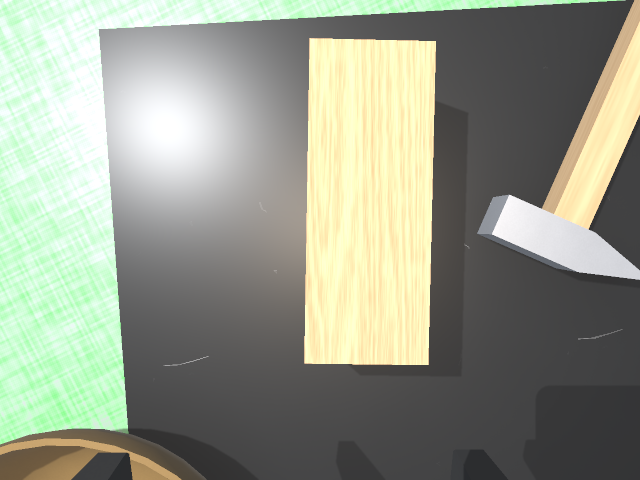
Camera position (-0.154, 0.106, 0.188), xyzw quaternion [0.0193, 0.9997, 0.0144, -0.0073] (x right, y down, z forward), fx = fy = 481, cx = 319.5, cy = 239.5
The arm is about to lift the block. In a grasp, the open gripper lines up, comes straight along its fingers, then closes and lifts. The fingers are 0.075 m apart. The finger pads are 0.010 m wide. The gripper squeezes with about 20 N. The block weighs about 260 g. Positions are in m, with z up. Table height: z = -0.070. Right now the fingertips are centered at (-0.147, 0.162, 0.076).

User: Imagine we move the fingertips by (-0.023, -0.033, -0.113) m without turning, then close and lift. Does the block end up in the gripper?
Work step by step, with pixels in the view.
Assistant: Open fingertips: (269, 274) and (429, 274)
Their height above the table: 0.033 m
Way in: clear.
The fingers overlap it by 0.036 m from their tips.
Width at the pads: 0.051 m
Once gripped, the pads press on it head-on.
Weight: about 260 g
Center of mass: (361, 206)
The pads can hold that.
Answer: Yes.

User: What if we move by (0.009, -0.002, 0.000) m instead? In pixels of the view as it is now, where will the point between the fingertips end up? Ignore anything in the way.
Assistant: (252, 460)

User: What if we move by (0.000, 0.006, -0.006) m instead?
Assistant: (294, 478)
